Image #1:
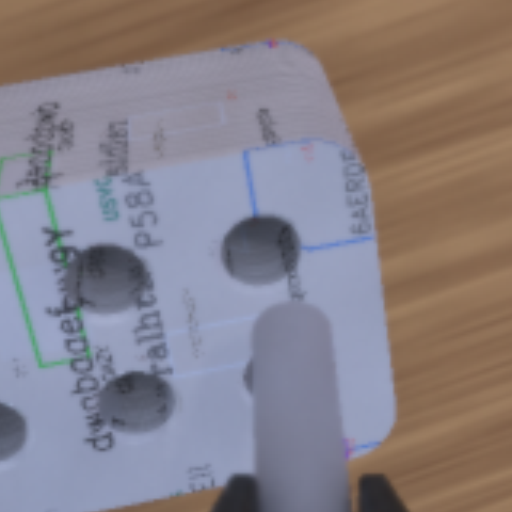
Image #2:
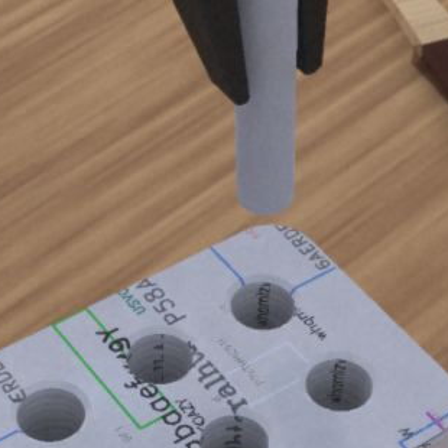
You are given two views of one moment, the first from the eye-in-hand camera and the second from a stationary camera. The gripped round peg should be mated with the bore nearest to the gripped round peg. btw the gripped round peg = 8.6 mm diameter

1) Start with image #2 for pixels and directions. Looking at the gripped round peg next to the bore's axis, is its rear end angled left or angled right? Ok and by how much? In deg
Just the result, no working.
2° left

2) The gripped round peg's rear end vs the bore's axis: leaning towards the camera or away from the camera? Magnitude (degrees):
6° towards

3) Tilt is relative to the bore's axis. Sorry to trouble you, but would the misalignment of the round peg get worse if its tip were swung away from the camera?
Yes

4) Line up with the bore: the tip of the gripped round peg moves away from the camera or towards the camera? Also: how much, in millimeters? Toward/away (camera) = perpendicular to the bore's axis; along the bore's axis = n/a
3 mm towards

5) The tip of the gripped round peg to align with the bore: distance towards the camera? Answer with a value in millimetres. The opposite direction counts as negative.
3

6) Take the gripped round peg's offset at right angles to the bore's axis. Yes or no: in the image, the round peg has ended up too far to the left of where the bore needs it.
Yes

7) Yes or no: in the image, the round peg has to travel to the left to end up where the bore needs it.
No
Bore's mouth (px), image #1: (261, 254)
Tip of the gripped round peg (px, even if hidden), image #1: (291, 327)
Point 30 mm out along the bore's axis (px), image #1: (294, 411)
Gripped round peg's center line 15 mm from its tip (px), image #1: (298, 427)
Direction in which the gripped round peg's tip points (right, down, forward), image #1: [-0.06, -0.48, 0.87]
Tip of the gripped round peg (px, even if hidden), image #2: (265, 197)
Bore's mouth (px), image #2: (262, 302)
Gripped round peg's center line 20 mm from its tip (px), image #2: (265, 104)
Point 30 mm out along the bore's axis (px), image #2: (271, 161)
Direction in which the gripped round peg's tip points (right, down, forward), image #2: [0.04, 0.59, 0.81]
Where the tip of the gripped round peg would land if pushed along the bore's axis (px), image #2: (259, 287)
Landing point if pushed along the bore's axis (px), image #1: (270, 234)
